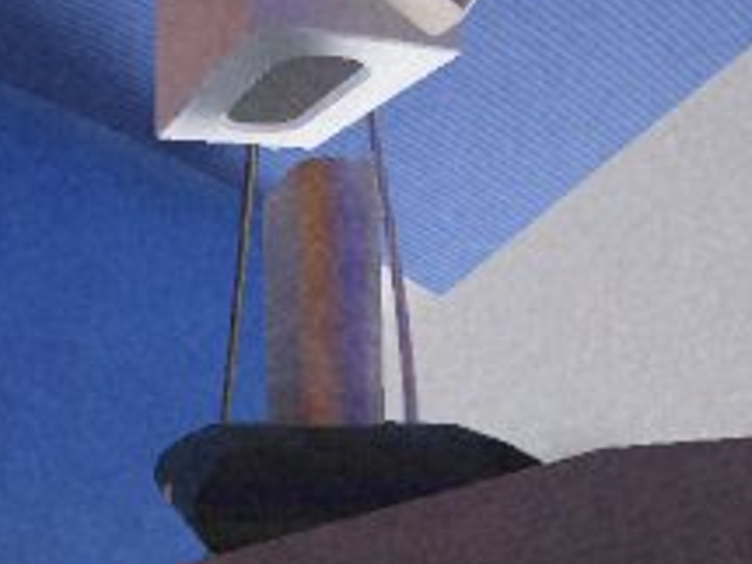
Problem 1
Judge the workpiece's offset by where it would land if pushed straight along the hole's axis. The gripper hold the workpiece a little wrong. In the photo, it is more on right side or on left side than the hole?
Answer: Right side
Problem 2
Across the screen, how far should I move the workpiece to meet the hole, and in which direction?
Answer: 2.7 mm to the left
